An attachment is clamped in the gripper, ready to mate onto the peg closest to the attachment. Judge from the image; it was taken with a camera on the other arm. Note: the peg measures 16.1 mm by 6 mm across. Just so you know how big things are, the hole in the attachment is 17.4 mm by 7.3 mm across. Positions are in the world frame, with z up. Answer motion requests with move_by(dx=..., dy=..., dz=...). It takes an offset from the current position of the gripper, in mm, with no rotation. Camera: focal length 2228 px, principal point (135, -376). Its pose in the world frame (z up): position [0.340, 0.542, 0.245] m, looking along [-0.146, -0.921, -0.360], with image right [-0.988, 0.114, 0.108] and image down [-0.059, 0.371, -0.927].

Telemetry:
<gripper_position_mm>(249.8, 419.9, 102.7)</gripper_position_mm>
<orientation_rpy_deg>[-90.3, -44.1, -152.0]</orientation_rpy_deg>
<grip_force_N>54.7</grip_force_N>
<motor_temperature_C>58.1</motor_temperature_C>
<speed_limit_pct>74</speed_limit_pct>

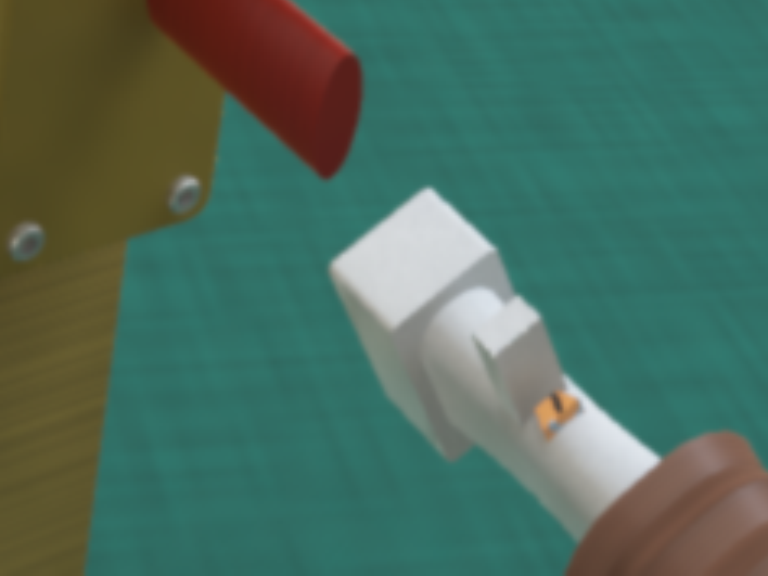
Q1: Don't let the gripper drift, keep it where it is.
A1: move_by(dx=0.0, dy=0.0, dz=0.0)
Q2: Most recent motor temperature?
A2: 58.1 C
